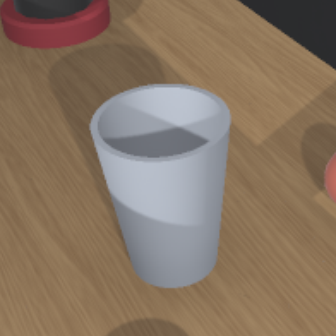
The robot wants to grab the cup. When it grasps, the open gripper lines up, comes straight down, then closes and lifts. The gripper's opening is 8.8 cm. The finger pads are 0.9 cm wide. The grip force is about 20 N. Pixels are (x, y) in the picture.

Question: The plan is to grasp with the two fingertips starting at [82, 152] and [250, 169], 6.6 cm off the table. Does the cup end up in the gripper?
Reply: Yes.
